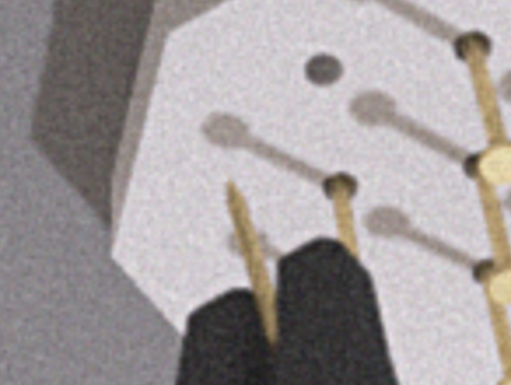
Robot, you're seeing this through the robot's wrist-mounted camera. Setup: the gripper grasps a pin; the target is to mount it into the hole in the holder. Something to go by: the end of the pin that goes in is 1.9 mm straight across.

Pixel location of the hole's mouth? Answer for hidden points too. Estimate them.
(323, 70)
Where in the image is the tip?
(228, 178)
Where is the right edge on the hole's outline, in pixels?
(342, 68)
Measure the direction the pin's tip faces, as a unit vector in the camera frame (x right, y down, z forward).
[-0.23, -0.73, 0.64]
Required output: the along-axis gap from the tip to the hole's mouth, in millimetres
9.5
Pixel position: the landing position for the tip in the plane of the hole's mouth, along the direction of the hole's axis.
(224, 116)
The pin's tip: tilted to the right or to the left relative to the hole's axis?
Left
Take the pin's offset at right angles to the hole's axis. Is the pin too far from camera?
Yes
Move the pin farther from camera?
No
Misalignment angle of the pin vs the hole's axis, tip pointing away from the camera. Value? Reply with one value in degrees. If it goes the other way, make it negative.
-6
